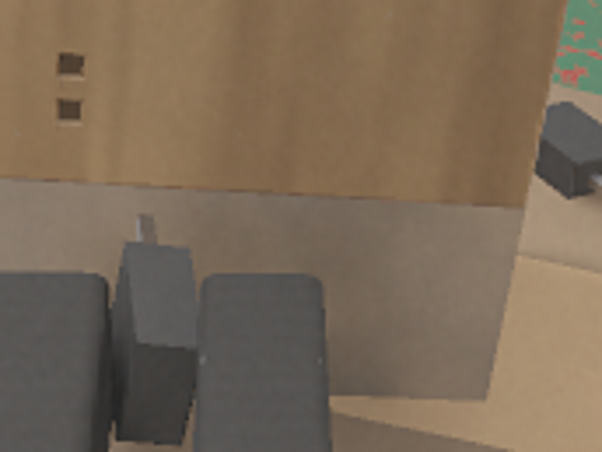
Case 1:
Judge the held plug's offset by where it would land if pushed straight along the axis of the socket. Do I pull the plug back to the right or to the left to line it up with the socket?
left
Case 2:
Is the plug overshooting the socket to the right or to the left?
right
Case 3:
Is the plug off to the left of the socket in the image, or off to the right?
It's off to the right.
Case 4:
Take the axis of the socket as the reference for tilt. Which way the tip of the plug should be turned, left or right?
It should be turned to the right.
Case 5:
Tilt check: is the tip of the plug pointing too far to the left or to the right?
left
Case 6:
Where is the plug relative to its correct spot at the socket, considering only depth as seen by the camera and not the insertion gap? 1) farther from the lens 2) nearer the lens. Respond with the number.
1
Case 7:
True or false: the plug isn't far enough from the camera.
False
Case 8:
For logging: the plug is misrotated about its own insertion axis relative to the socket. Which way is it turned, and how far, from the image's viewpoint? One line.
clockwise 6 degrees
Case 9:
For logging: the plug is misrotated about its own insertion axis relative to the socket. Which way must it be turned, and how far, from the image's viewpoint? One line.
counterclockwise 6 degrees
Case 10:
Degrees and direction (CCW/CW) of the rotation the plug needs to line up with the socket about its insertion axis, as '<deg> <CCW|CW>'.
6 CCW
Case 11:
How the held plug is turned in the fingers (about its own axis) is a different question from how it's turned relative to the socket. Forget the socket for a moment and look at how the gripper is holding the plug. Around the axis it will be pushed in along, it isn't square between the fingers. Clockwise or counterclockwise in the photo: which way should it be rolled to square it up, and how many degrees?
counterclockwise, 12 degrees
